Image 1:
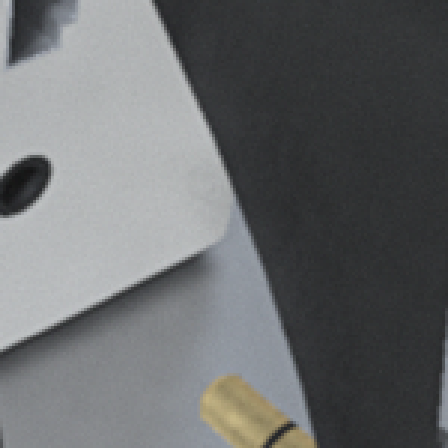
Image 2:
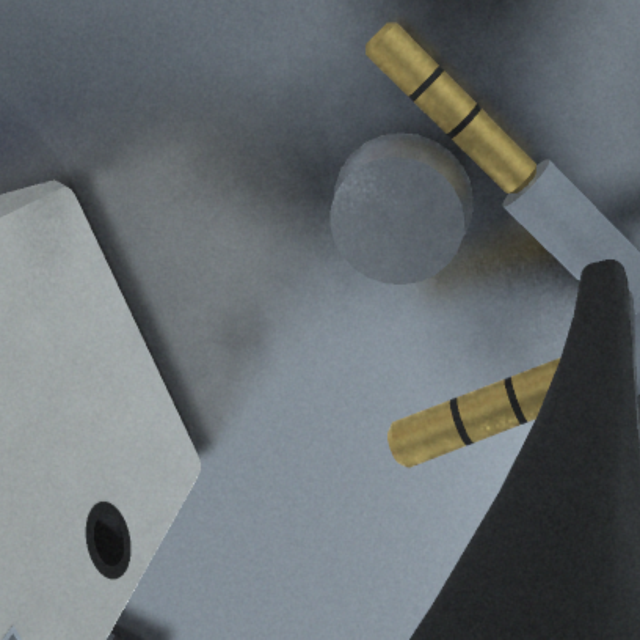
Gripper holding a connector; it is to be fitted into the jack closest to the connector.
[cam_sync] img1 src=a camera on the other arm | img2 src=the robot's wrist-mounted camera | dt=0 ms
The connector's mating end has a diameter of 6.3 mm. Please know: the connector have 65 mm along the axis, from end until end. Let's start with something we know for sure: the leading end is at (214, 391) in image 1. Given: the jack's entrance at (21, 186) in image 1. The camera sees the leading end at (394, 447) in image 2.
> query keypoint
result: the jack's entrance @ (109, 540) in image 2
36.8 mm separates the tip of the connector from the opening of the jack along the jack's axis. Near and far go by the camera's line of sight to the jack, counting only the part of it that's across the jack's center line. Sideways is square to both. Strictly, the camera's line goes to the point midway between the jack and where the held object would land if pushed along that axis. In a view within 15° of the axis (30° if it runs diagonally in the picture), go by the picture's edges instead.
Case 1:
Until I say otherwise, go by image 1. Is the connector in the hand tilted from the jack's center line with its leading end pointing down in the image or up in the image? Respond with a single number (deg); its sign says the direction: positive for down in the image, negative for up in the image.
4
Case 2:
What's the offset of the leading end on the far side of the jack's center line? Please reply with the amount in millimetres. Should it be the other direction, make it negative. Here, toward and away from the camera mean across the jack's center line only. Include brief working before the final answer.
Image 1: leading end at (214, 391), jack at (21, 186)
Image 2: leading end at (394, 447), jack at (109, 540)
Let g be the gap along the axis, d the offset away from image 1's camera, and s the offset downward in image 1
s ≈ 1.1 mm
In image 1 it looks 31.4 mm out along the axis: 0.83 g + 0.56 d = 31.4
In image 2 it looks -0.9 mm across the axis (down is positive): -0.87 d + 0.49 s = -0.9
Solving: g = 36.7 mm, d = 1.7 mm
Final answer: 1.7
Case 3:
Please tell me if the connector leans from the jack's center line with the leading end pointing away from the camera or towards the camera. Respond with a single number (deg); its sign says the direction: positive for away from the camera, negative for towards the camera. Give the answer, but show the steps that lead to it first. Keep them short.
If it were straight, the connector would be seen about 66° from end-on
It's seen about 69° from end-on
Its rear end leans 69 - 66 = 3° away from the camera, so its leading end points towards the camera
Final answer: -3
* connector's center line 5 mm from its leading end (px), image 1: (247, 420)
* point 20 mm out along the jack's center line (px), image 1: (120, 285)
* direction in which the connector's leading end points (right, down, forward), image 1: [-0.60, -0.49, 0.63]
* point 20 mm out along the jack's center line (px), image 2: (264, 493)
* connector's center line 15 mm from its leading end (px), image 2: (502, 405)
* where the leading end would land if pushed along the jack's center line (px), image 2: (114, 531)
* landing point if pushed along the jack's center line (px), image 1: (20, 197)
